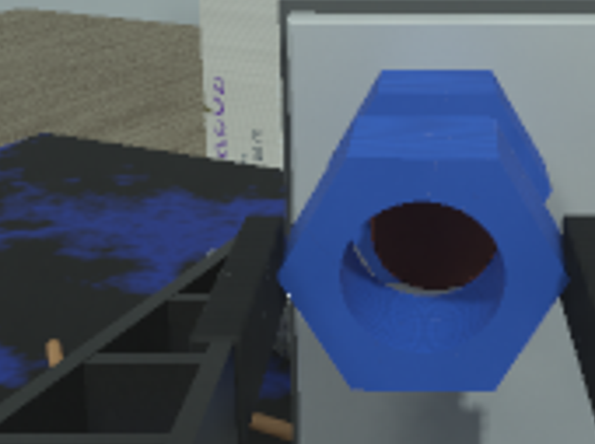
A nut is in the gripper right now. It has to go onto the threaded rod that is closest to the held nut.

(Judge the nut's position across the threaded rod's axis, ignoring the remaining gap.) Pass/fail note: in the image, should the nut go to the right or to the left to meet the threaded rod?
To the right
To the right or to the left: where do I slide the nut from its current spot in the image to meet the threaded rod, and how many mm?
To the right, 1.5 mm
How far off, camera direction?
3.2 mm too close to the camera.
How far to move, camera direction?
3.2 mm away from the camera.
